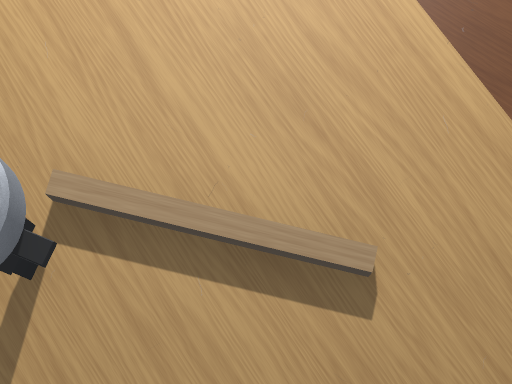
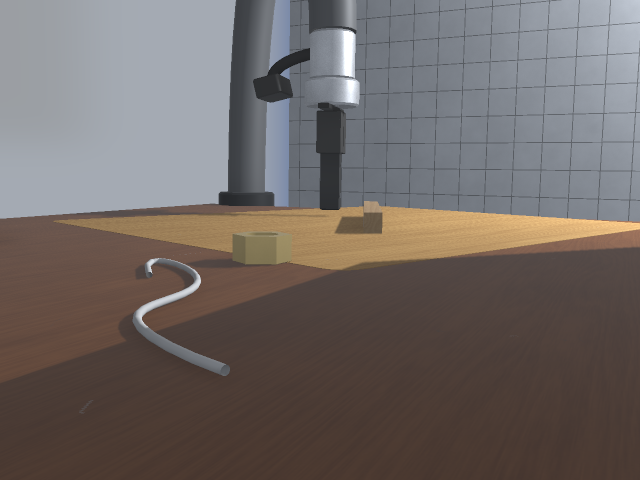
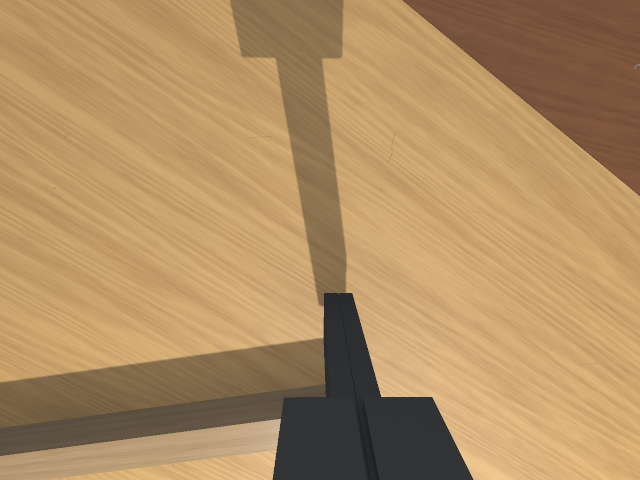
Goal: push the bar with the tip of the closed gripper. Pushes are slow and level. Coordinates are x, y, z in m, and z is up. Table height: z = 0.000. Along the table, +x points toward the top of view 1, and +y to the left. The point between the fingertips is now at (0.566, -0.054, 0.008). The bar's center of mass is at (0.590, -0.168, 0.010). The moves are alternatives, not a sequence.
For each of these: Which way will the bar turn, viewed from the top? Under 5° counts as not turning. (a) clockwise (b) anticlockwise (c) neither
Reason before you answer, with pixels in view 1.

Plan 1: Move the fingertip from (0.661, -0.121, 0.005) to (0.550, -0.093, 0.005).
Center of mass: (210, 223)
Path: (142, 120) to (93, 286)
Looking along the push, its line passes 0.063 m right of the center of mass.
Pushing on the right turns it counterclockwise.
Answer: b

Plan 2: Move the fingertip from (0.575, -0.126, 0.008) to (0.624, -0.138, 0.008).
Center of mass: (210, 223)
Path: (145, 247) to (166, 173)
Looking along the push, its line passes 0.037 m left of the center of mass.
Pushing on the left turns it clockwise.
Answer: a

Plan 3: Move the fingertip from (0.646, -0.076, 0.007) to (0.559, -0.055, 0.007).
Center of mass: (210, 223)
Path: (73, 141) to (32, 271)
Looking along the push, its line passes 0.103 m right of the center of mass.
Pushing on the right turns it counterclockwise.
Answer: b

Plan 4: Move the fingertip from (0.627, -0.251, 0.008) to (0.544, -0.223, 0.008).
Center of mass: (210, 223)
Path: (339, 168) to (298, 294)
Looking along the push, its line passes 0.067 m left of the center of mass.
Pushing on the left turns it clockwise.
Answer: a

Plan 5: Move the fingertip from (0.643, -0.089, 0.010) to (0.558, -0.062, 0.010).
Center of mass: (210, 223)
Path: (92, 143) to (42, 273)
Looking along the push, its line passes 0.091 m right of the center of mass.
Pushing on the right turns it counterclockwise.
Answer: b

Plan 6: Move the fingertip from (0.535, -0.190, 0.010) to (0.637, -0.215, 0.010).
Center of mass: (210, 223)
Path: (245, 308) to (283, 153)
Looking along the push, its line passes 0.035 m right of the center of mass.
Pushing on the right turns it counterclockwise.
Answer: b
